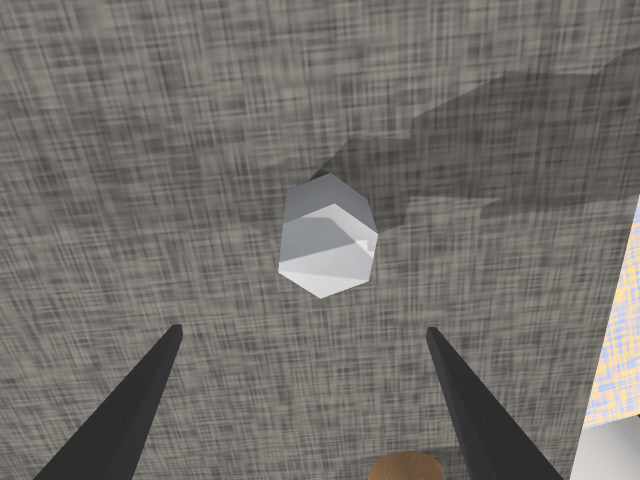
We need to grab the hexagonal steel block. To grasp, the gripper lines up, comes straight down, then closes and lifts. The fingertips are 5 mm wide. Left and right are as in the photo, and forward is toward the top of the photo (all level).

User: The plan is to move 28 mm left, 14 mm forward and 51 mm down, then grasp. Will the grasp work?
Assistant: No.
